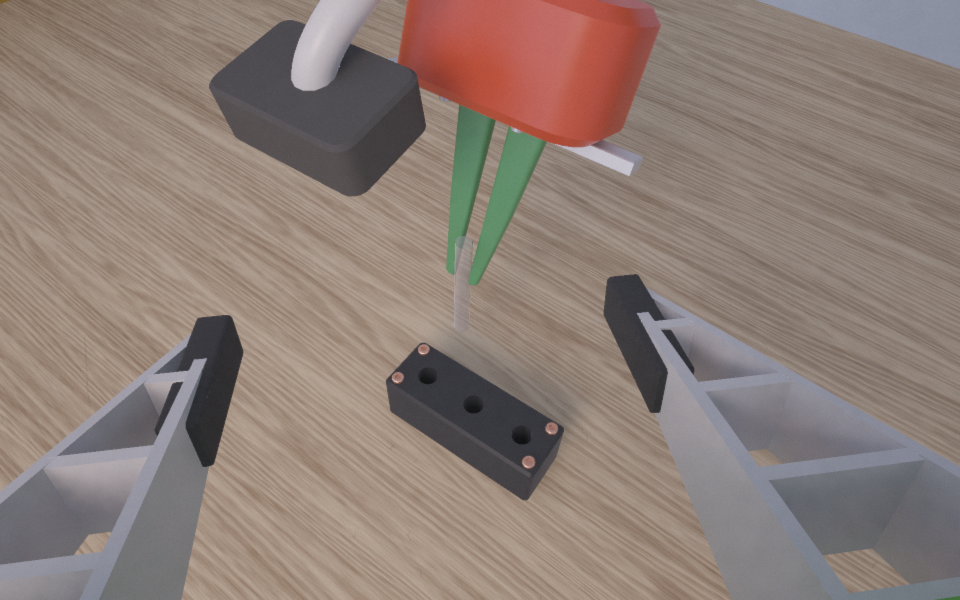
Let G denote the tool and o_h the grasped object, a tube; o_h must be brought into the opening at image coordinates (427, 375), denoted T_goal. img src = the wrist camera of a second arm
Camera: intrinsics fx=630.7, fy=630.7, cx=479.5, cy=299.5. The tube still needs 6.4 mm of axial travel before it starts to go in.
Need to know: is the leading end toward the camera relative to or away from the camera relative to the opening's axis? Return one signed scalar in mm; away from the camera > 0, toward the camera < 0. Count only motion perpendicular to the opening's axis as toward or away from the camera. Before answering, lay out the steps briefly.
Leading end at (461, 326), opening at (427, 375)
Gap along the axis ≈ 6.4 mm
Pushed straight in, it lands at (461, 333)
Its miss has a component of 41.5 px away from the camera
Scale that way ≈ 1.55 px/mm
Offset = 41.5 / 1.55 = 26.8 mm
Answer: 26.8

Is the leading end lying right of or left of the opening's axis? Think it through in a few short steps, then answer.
Leading end at (461, 326), opening at (427, 375)
Gap along the axis ≈ 6.4 mm
Pushed straight in, it lands at (461, 333)
Its miss has a component of 33.8 px right
Scale that way ≈ 1.87 px/mm
Offset = 33.8 / 1.87 = 18.1 mm
Answer: Right

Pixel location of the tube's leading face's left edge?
(454, 326)

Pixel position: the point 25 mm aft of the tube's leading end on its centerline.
(462, 297)

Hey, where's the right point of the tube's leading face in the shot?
(468, 326)

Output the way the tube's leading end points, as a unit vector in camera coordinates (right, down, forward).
[-0.04, 0.62, 0.78]
